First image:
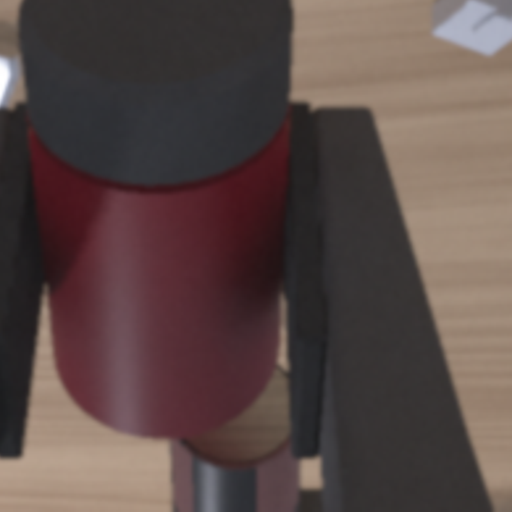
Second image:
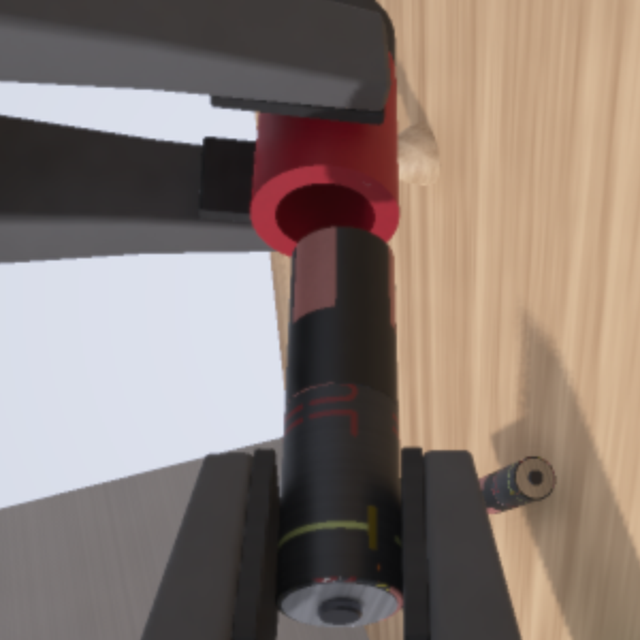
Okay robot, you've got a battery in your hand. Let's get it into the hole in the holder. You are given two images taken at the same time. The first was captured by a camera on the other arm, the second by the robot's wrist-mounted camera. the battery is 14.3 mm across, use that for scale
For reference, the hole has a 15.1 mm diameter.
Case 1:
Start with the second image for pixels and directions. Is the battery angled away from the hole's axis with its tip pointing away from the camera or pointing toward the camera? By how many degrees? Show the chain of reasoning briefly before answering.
If it were straight, the battery would be seen about 51° from end-on
It's seen about 51° from end-on
Its back end leans 51 - 51 = 0°
Answer: 0 degrees

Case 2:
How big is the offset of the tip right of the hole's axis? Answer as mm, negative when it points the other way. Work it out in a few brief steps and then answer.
Tip at (343, 258), hole at (325, 217)
Gap along the axis ≈ 13.3 mm
Pushed straight in, it lands at (344, 188)
Its miss has a component of 18.3 px right
Scale that way ≈ 6.74 px/mm
Offset = 18.3 / 6.74 = 2.7 mm
Answer: +2.7

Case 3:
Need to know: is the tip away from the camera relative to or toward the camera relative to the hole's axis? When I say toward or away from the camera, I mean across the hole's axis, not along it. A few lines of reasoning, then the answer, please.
The second image: tip at (343, 258), hole at (325, 217)
The first image: tip at (235, 405), hole at (166, 337)
Let g be the gap along the axis, d the offset away from the second image's camera, and s the offset to the right in the second image
s ≈ 2.7 mm
In the second image it looks 5.6 mm out along the axis: 0.75 g + 0.66 d - 0.01 s = 5.6
In the first image it looks 7.0 mm across the axis (right is positive): -0.98 d + 0.21 s = 7.0
Solving: g = 13.3 mm, d = -6.6 mm
Answer: Toward
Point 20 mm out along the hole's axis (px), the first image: (170, 458)
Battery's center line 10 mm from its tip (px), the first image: (235, 461)
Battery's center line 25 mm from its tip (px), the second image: (341, 412)
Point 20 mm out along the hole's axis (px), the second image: (322, 325)
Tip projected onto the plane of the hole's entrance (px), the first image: (236, 322)
